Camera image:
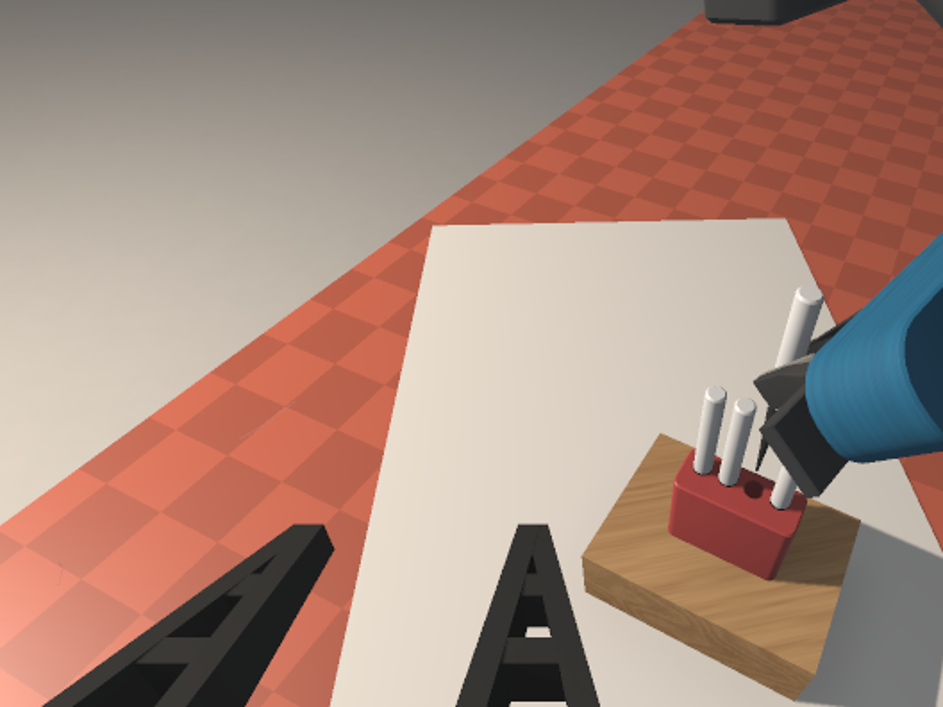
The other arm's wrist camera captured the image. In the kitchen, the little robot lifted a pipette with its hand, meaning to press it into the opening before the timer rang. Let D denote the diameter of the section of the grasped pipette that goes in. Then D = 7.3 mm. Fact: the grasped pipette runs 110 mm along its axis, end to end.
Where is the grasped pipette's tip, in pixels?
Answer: (756, 470)
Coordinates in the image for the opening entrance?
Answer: (753, 489)
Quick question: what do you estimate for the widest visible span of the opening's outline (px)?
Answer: 21 px
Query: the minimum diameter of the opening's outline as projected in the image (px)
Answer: 18 px
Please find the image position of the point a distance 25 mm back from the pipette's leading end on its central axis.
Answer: (766, 439)
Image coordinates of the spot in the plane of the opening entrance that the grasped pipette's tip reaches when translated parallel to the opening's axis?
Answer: (749, 494)
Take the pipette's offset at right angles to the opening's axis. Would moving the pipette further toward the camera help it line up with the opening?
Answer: No
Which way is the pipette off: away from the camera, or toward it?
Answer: toward
